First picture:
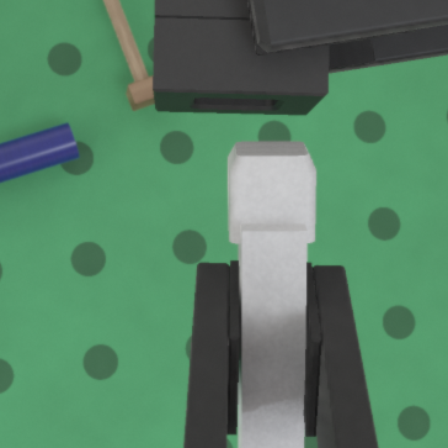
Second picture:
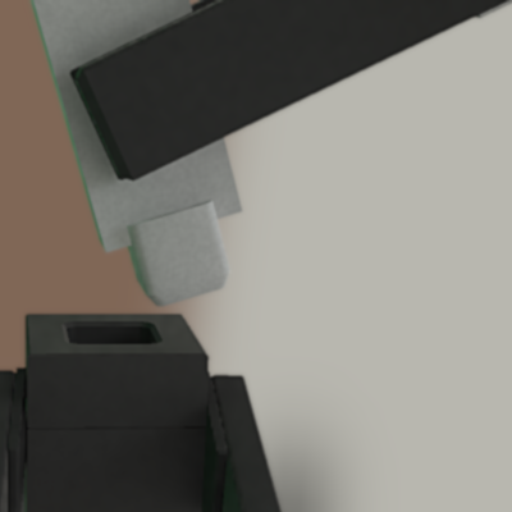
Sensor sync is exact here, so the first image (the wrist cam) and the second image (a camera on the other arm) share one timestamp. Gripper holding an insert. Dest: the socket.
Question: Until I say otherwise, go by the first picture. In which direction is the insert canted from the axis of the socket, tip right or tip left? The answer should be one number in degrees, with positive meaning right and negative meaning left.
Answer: -1
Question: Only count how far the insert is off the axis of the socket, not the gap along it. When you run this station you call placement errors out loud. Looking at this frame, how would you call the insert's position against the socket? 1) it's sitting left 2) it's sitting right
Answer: 2
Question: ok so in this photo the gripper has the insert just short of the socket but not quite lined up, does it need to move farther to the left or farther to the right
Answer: farther to the left
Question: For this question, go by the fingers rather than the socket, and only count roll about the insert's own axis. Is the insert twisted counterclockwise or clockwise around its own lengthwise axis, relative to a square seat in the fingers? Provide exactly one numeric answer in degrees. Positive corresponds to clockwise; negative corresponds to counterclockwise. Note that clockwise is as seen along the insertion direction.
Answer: 1
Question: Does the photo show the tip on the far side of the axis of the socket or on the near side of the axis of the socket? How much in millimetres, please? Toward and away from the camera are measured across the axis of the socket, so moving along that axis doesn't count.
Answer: near side, 10.3 mm
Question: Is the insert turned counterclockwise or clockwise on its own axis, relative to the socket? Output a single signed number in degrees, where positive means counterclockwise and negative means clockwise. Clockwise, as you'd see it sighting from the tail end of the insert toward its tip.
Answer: 2
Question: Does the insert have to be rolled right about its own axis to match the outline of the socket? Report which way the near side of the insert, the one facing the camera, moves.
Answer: yes
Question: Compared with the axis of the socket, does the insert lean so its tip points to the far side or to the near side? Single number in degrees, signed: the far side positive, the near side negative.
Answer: -17
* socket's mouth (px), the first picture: (235, 104)
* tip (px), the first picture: (270, 148)
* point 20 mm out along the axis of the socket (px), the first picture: (233, 229)
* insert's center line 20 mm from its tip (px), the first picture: (270, 275)
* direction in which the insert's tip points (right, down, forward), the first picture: [-0.01, -0.97, -0.26]
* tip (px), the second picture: (186, 289)
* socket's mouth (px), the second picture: (111, 332)
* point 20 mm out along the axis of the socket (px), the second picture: (113, 203)
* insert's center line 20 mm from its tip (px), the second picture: (151, 160)
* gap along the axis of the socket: 7.8 mm
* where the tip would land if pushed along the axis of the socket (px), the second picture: (184, 339)
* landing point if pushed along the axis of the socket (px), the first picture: (272, 96)
